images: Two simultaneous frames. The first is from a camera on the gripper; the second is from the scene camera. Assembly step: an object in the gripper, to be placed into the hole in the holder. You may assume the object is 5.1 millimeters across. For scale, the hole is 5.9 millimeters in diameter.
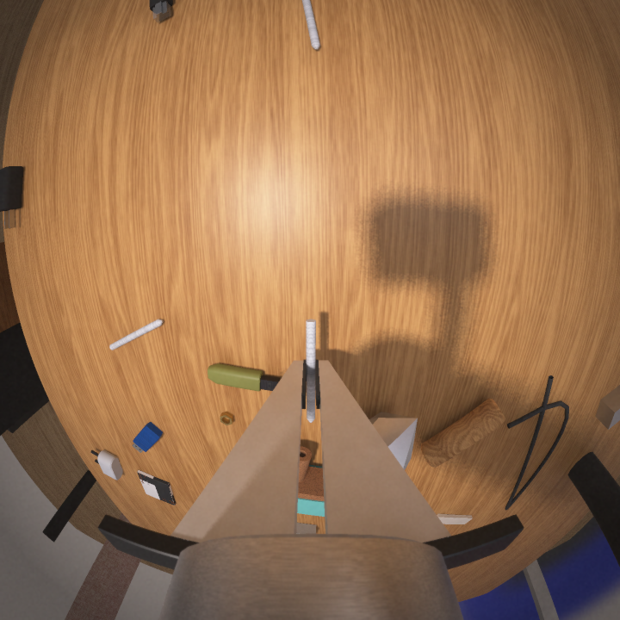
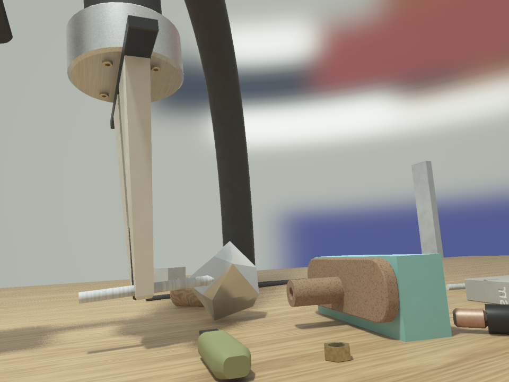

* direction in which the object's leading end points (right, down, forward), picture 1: [0.00, 0.97, 0.26]
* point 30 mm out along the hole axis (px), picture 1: (309, 425)
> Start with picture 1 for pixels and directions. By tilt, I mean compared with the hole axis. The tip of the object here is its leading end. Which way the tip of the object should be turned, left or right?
It should be turned to the left.
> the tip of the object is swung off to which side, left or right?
right
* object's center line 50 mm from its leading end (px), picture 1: (310, 347)
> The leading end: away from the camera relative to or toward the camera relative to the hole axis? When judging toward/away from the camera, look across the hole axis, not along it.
toward
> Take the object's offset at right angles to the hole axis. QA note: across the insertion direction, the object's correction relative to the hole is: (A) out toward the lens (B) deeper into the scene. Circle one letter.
B
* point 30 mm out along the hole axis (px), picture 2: (237, 297)
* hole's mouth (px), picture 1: (301, 453)
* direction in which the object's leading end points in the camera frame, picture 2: [0.90, -0.03, 0.42]
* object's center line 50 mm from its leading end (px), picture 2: (112, 293)
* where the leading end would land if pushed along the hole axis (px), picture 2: (290, 274)
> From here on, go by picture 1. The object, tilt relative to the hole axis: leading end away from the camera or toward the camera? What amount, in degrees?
toward, 2.2°
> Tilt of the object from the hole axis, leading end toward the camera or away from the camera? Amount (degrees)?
toward, 2.2°
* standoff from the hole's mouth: 42.7 mm
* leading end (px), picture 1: (310, 421)
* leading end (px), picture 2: (213, 279)
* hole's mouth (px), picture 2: (290, 293)
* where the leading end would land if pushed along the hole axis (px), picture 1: (299, 463)
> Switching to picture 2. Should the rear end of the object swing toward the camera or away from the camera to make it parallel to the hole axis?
away
